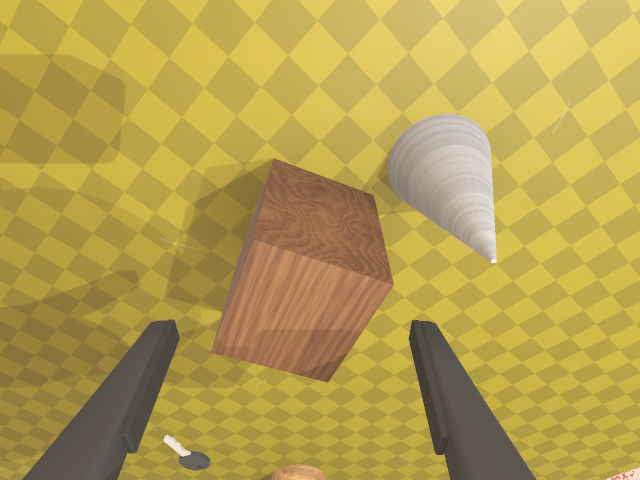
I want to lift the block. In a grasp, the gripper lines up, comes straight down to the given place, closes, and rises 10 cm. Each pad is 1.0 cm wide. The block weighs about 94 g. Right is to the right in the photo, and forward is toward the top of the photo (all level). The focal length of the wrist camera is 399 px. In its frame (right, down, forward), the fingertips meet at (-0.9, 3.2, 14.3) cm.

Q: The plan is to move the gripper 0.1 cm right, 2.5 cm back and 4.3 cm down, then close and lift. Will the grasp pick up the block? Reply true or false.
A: false
